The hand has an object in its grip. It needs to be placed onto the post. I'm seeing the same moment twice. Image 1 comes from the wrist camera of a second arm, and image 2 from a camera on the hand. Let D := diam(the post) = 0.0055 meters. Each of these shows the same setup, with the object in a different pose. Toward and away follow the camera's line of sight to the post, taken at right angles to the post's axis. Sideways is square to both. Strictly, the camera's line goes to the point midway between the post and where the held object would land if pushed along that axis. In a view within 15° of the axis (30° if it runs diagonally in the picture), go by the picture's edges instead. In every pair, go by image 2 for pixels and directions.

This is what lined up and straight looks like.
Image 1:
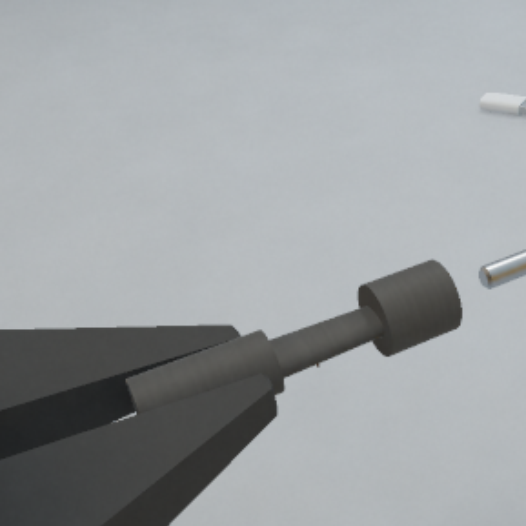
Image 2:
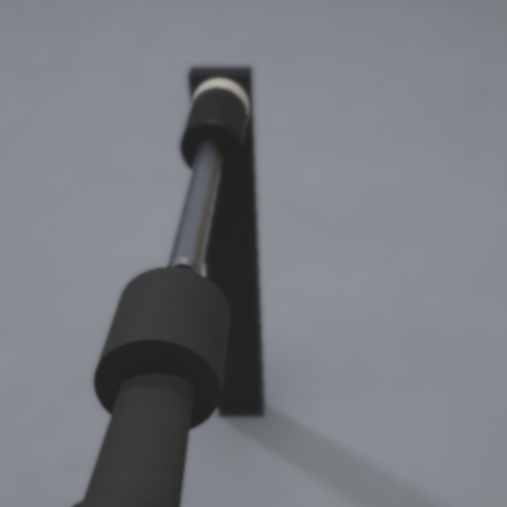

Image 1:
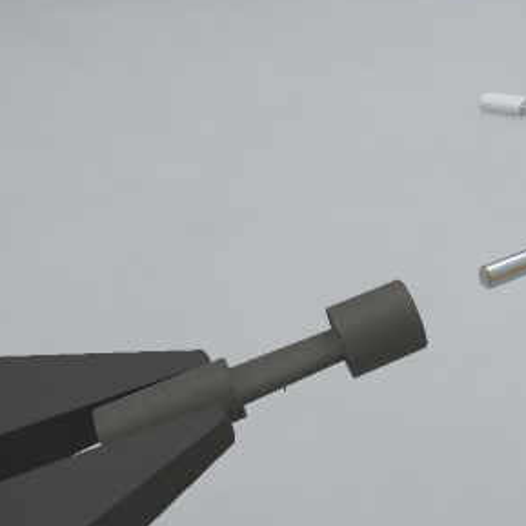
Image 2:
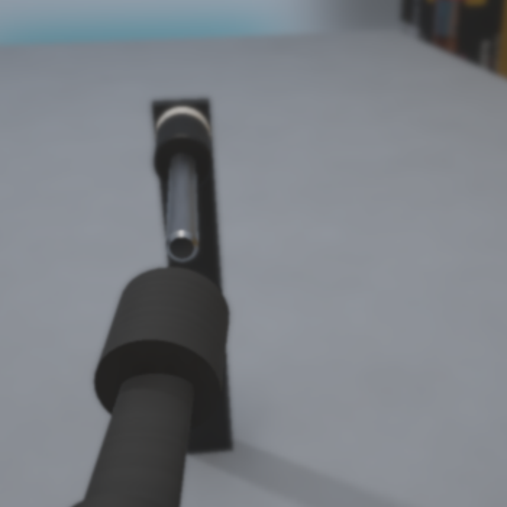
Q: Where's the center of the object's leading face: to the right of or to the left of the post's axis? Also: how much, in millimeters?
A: left, 1 mm

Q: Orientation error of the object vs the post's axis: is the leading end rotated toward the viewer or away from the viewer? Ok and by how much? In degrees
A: toward, 8 degrees

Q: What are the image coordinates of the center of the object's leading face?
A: x=174, y=312

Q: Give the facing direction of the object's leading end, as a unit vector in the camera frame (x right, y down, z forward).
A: [0.00, -0.59, 0.81]

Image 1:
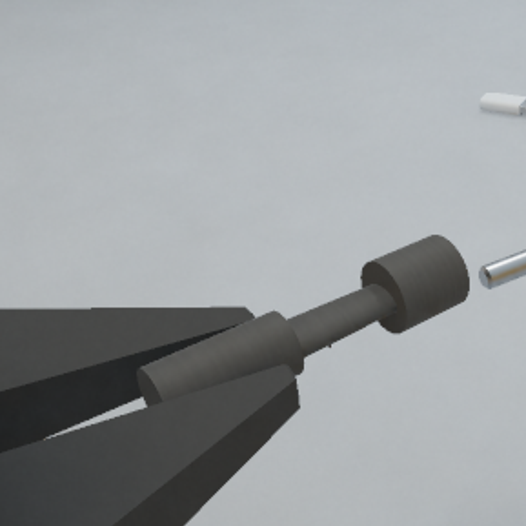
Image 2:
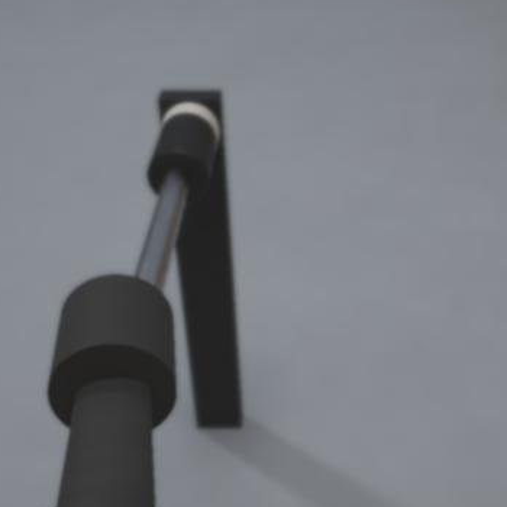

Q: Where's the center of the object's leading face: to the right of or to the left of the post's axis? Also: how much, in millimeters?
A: left, 3 mm

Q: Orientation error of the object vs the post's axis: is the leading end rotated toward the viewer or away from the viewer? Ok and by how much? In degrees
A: away, 5 degrees

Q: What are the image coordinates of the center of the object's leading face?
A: x=118, y=320

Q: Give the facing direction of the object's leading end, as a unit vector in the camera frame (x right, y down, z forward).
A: [-0.16, -0.56, 0.81]

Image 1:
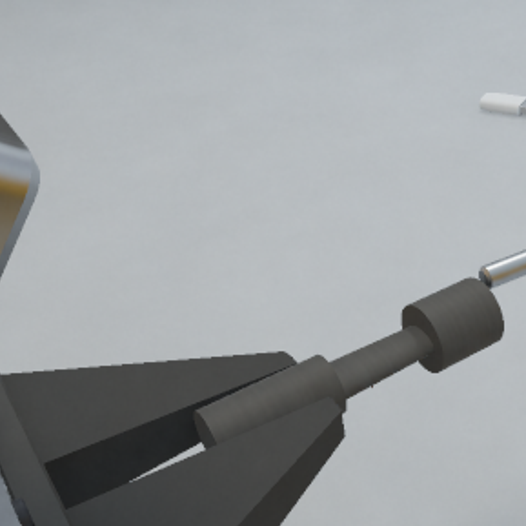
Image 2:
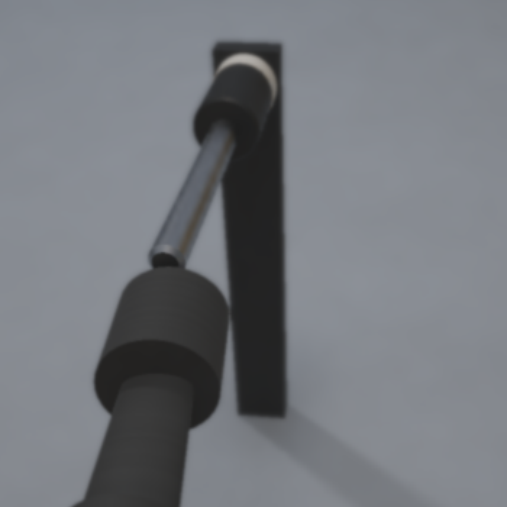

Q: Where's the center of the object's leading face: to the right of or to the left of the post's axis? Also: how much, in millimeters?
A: right, 4 mm

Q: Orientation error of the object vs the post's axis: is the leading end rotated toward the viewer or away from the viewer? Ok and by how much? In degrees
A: away, 3 degrees

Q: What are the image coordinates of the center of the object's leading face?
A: x=174, y=312

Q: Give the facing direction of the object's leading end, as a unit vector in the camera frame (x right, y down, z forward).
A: [0.00, -0.59, 0.81]
